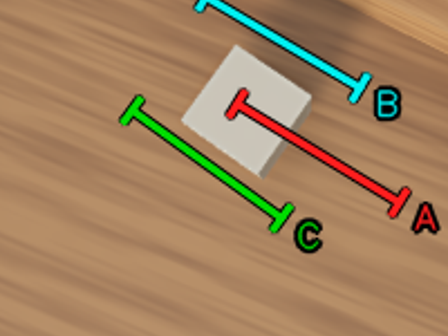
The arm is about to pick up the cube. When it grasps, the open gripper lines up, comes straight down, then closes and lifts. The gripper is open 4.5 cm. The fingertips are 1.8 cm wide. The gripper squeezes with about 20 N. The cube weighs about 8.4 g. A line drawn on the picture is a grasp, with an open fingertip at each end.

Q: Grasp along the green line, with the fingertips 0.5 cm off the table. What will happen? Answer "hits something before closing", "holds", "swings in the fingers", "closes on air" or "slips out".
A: holds
